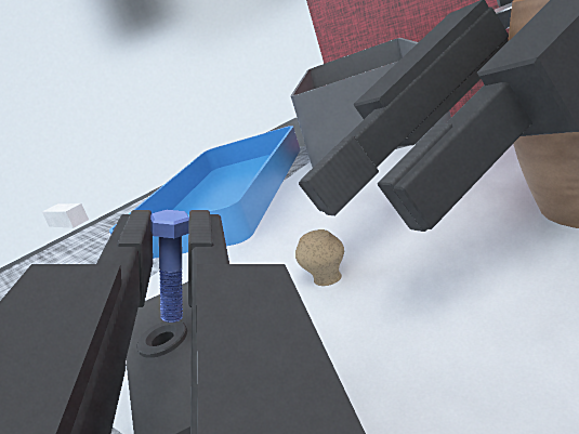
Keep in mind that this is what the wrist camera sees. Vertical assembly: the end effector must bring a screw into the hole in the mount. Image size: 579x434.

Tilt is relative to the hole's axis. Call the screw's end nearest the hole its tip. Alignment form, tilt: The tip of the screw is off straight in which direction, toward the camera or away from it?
The tip is off straight by 6° away from the camera.
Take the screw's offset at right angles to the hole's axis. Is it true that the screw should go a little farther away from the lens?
Yes
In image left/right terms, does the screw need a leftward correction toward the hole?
Yes
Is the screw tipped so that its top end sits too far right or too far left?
right
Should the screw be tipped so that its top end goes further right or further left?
left
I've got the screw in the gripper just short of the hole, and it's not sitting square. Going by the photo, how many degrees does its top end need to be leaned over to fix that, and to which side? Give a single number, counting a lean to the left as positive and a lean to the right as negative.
19°
